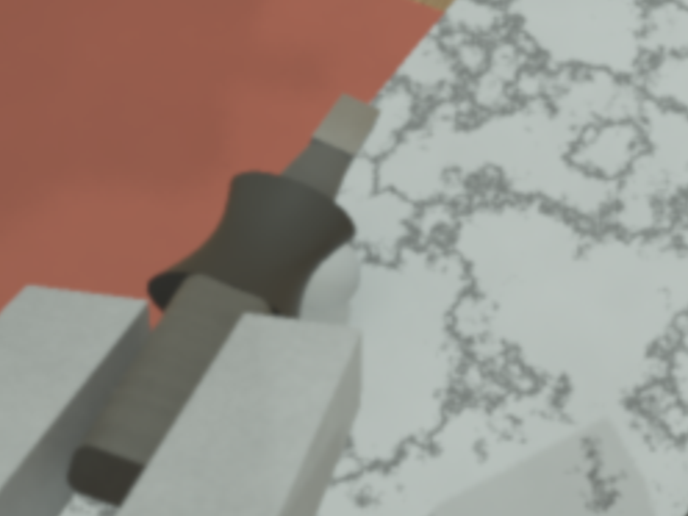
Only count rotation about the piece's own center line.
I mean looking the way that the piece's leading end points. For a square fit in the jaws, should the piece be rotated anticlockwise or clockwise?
anticlockwise
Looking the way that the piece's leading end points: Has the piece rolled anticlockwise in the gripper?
no
